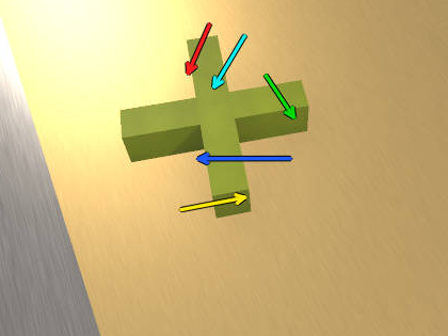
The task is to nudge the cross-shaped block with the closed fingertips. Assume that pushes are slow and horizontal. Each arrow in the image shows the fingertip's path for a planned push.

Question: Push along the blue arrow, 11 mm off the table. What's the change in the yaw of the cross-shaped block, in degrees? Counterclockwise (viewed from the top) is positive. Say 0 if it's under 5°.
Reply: -31
